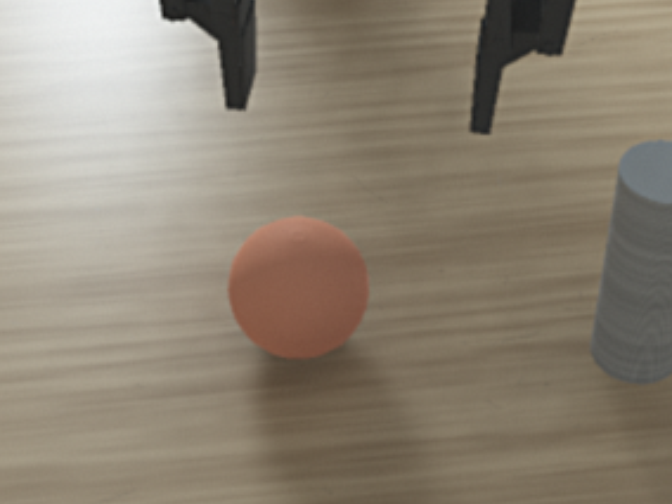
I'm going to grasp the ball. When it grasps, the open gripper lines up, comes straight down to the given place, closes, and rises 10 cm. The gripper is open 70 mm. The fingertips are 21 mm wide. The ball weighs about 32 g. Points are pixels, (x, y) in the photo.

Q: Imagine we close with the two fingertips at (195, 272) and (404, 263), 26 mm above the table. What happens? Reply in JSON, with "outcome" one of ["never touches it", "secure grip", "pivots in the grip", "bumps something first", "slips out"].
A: {"outcome": "secure grip"}
